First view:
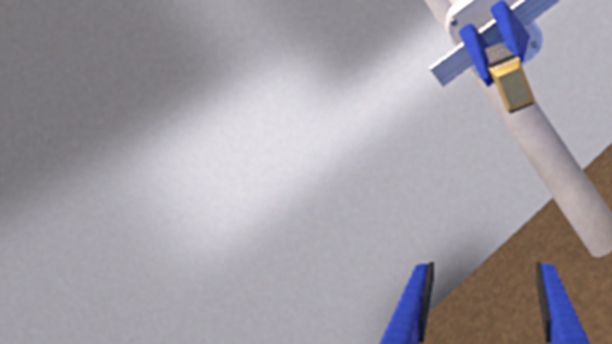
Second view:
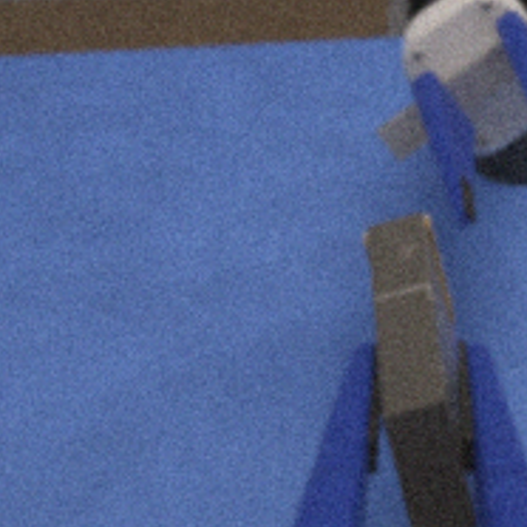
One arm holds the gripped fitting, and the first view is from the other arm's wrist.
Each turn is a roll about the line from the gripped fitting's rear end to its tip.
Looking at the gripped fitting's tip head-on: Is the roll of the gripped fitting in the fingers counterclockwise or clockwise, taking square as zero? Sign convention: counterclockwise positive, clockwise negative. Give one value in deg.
-14.7
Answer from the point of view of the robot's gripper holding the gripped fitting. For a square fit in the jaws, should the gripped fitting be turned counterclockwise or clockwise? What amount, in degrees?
14.7° clockwise
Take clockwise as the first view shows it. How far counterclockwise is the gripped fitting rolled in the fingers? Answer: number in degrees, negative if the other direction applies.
-14.7
